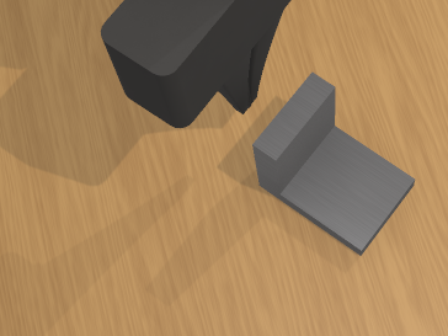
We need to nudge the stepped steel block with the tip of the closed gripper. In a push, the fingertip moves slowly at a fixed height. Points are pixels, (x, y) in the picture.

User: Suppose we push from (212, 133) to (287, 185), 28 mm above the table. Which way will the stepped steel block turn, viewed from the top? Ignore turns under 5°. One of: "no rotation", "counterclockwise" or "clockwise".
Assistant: counterclockwise
